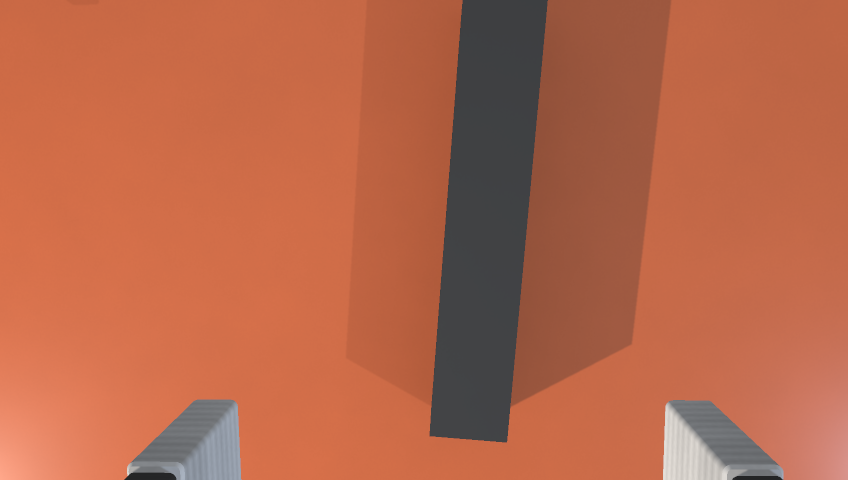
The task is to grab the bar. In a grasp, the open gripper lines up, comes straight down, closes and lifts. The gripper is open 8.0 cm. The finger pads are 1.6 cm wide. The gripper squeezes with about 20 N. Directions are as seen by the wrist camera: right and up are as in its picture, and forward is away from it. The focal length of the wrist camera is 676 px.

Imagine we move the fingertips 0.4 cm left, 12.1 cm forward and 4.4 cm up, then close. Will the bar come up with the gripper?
Yes.

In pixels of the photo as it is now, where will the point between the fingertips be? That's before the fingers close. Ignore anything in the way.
(425, 226)

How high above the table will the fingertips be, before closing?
1.4 cm
